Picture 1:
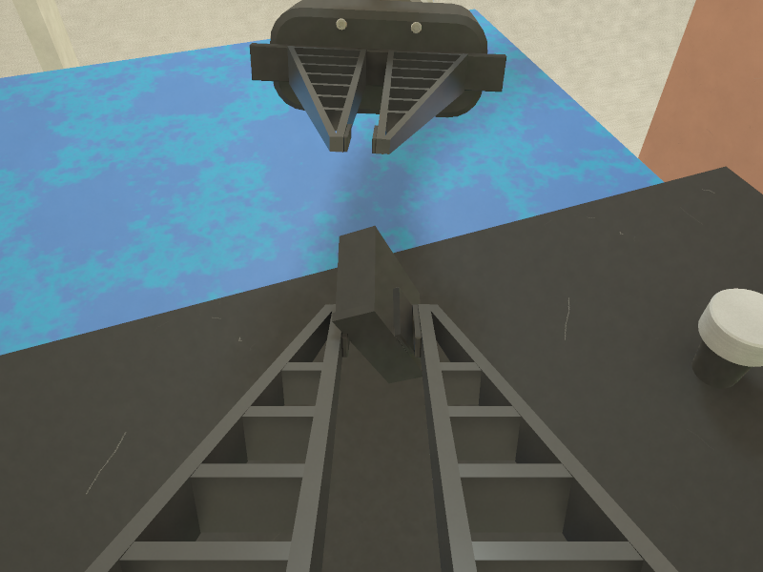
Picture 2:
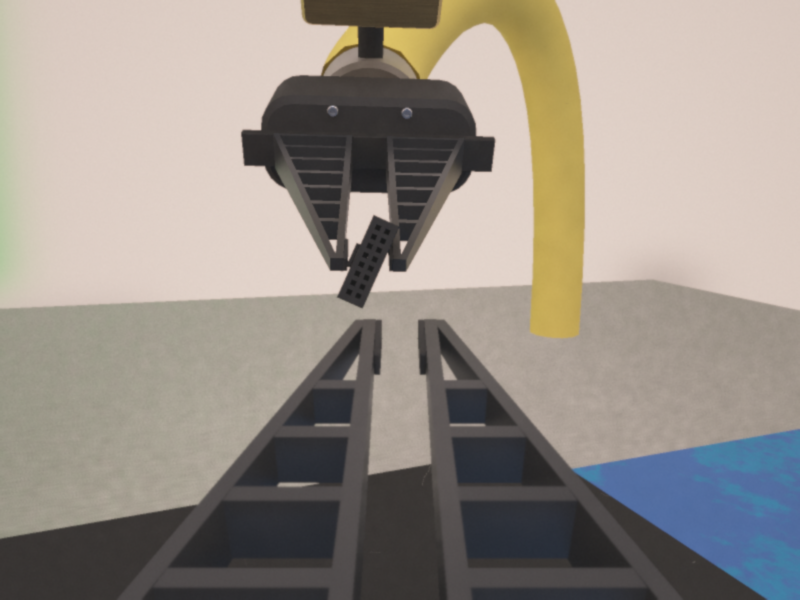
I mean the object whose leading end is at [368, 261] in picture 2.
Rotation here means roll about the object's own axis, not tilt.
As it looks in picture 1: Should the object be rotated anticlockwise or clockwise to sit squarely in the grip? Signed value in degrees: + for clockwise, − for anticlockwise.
23.3
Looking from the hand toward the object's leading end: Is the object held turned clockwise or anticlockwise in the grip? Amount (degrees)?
23.3 deg anticlockwise
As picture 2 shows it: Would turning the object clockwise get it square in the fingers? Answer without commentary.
No
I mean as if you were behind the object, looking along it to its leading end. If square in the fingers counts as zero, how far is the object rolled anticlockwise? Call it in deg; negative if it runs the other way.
23.3
